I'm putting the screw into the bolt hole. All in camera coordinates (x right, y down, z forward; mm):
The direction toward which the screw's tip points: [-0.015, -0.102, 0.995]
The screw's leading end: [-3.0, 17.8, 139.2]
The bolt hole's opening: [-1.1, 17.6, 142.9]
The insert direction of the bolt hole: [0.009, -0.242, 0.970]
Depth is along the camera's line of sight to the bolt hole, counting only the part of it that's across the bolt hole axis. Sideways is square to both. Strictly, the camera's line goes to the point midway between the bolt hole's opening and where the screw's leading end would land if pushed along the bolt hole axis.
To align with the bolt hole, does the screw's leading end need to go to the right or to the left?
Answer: Right
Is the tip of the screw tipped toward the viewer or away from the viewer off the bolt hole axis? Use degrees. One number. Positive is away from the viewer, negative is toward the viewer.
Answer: 8
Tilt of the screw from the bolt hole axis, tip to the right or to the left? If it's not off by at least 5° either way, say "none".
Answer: none
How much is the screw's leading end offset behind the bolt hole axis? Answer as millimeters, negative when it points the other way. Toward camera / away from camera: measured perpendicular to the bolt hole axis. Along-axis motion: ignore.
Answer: -0.6
